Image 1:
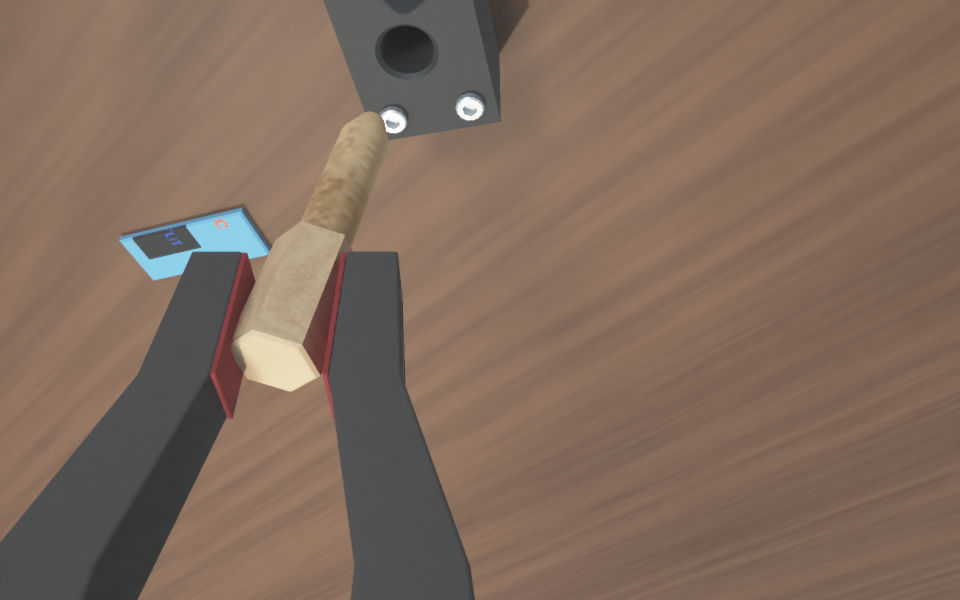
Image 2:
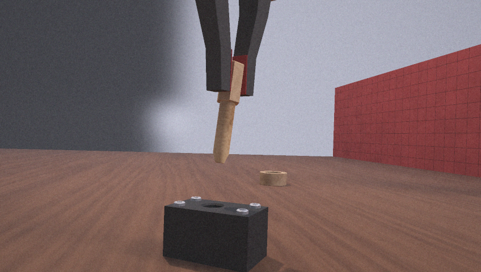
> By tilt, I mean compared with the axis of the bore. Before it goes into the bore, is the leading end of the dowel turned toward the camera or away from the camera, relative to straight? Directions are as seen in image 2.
toward
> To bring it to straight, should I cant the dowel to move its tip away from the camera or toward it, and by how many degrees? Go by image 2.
Tip away from the camera, 7.1°
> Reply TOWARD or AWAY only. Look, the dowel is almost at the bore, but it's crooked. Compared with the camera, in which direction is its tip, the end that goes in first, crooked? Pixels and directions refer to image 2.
TOWARD
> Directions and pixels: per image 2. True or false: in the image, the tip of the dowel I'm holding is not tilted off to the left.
False
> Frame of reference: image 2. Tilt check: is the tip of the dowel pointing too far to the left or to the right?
left
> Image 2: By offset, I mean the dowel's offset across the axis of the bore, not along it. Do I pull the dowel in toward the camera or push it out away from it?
Pull it in toward the camera, 4.1 mm.
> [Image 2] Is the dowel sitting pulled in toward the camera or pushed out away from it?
Pushed out away from the camera, 4.1 mm.
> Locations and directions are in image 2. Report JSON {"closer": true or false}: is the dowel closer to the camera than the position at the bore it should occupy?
{"closer": false}
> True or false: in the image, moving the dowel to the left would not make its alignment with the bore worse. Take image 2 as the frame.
True
